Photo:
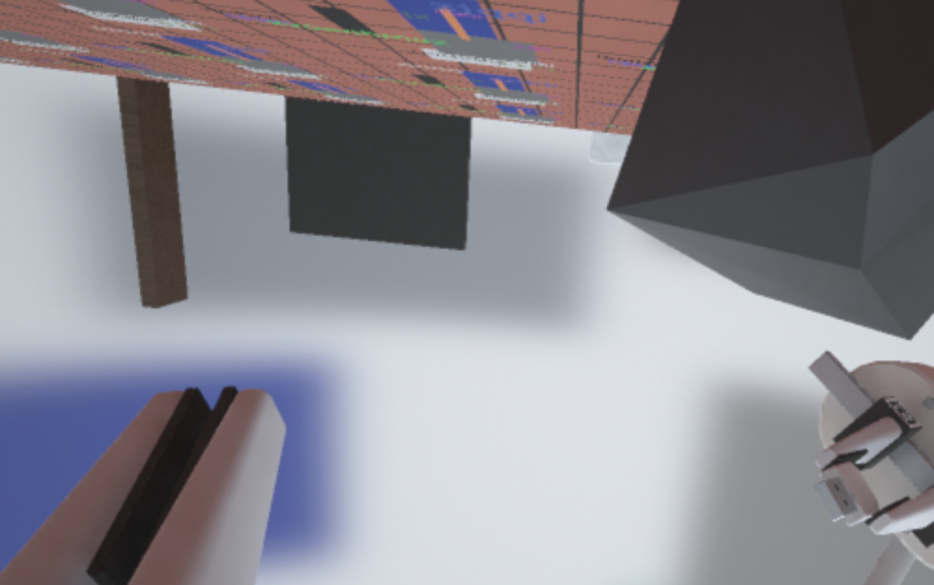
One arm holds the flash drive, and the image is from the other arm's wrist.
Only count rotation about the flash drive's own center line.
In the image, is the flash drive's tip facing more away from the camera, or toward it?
Toward

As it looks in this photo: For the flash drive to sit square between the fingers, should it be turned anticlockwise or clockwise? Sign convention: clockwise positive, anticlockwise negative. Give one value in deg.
-11

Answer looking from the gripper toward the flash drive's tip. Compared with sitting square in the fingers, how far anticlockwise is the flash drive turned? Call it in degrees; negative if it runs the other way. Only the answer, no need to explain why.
11

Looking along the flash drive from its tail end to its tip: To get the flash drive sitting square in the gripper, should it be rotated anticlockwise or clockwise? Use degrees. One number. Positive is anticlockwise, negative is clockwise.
-11

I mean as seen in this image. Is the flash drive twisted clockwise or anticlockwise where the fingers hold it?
Clockwise
